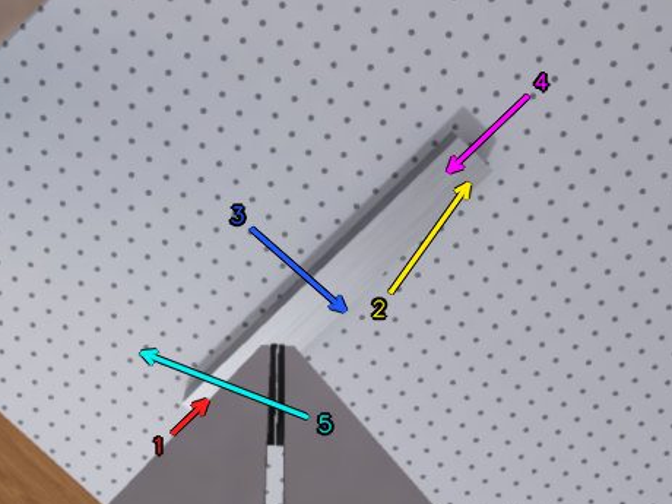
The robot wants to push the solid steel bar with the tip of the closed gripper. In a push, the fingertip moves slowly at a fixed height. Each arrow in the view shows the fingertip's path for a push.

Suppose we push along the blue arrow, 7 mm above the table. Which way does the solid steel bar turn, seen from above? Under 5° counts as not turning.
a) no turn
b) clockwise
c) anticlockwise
c
